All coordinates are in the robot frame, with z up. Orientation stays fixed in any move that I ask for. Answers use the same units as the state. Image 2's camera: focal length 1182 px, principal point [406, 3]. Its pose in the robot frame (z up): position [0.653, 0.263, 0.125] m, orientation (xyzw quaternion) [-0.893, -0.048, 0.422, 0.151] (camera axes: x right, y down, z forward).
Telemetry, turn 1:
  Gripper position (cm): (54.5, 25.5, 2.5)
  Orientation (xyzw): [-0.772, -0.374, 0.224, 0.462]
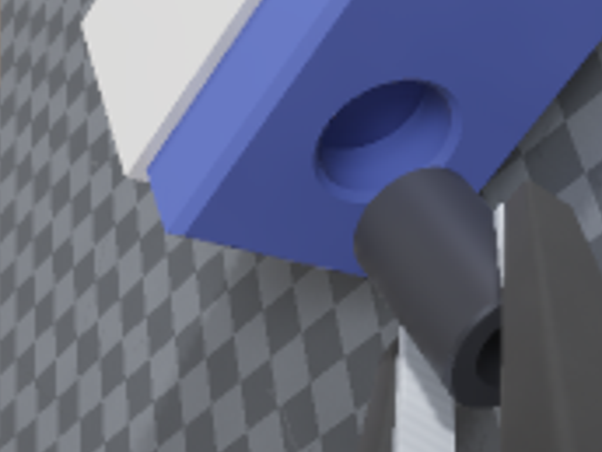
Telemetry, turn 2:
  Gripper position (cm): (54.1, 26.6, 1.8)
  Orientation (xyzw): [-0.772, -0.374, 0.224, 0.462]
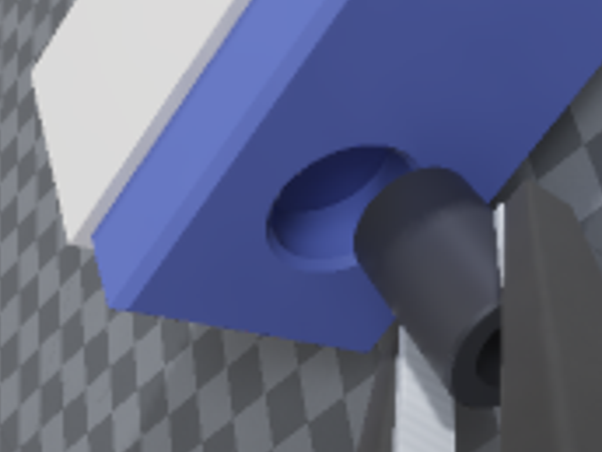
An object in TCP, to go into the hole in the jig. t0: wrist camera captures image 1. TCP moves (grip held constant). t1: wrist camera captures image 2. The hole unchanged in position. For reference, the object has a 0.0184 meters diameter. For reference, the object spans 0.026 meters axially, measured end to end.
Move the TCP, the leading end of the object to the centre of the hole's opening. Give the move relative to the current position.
(-0.4, 0.0, 0.8)

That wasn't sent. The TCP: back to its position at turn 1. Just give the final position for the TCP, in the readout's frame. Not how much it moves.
(54.5, 25.5, 2.5)
